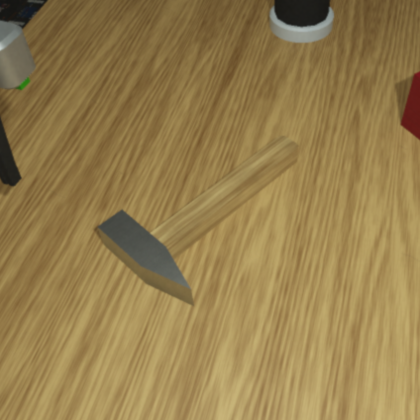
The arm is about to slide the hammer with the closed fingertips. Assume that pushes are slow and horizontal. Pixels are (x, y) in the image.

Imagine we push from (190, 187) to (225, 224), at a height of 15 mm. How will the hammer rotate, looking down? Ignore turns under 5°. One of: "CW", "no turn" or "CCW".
CW
